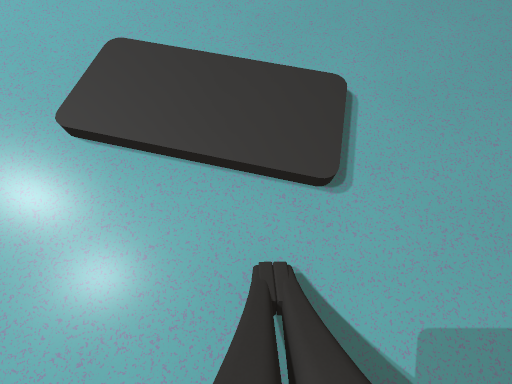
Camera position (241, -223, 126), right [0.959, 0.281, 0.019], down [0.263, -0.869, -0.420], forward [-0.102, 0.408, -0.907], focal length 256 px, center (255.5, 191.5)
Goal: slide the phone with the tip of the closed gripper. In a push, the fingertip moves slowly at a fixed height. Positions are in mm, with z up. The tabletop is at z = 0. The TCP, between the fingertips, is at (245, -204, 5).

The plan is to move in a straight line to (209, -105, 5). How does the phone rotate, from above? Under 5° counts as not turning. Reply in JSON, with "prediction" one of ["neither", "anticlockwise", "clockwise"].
{"prediction": "anticlockwise"}
